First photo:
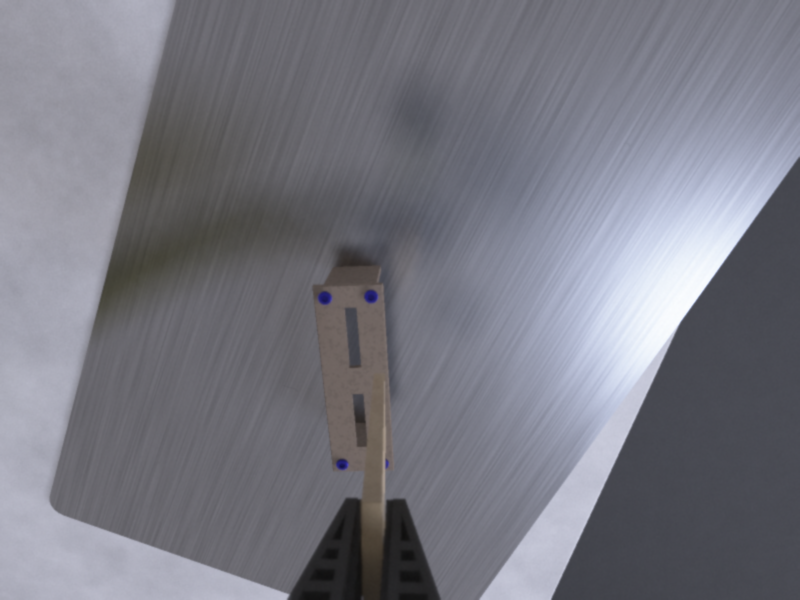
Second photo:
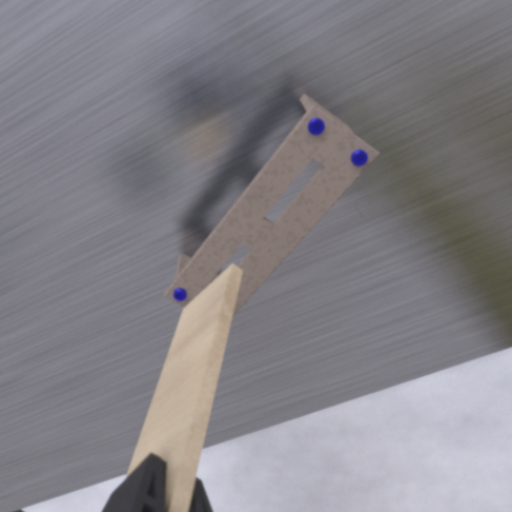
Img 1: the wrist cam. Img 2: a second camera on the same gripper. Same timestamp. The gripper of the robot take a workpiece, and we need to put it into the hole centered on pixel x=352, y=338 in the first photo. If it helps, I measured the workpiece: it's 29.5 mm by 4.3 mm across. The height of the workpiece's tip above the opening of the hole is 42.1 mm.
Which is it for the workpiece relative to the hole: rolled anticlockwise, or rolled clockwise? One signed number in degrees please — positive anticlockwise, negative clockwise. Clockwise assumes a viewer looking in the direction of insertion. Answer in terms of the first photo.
-2
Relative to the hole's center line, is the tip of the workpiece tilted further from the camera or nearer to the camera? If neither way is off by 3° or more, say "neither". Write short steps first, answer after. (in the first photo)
If it were straight, the workpiece would be seen about 33° from end-on
It's seen about 21° from end-on
Its tail end leans 33 - 21 = 12° nearer to the camera, so its tip points further from the camera
Answer: further
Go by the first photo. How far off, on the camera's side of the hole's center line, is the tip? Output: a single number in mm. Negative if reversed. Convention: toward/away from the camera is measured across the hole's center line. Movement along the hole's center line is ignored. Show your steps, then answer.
The first photo: tip at (379, 409), hole at (352, 338)
The second photo: tip at (211, 290), hole at (225, 272)
Let g be the gap along the axis, d the offset away from the first photo's camera, and s the offset to the right in the first photo
s ≈ 17.3 mm
In the first photo it looks 24.2 mm out along the axis: 0.44 g + 0.9 d - 0.08 s = 24.2
In the second photo it looks 6.0 mm out along the axis: 0.52 g - 0.55 d - 0.66 s = 6.0
Solving: g = 41.9 mm, d = 7.9 mm
Answer: -7.9
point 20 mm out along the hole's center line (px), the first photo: (347, 357)
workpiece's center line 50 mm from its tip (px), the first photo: (376, 470)
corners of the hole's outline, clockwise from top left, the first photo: (343, 307), (356, 307), (361, 367), (349, 367)
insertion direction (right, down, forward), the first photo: [0.03, -0.35, 0.94]
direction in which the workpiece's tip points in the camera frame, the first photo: [-0.02, -0.15, 0.99]
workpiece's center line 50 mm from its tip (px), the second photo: (177, 407)
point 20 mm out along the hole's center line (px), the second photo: (225, 298)
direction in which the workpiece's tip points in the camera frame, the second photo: [0.23, -0.59, 0.78]
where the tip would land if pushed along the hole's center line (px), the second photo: (213, 235)
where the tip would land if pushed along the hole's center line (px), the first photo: (385, 360)
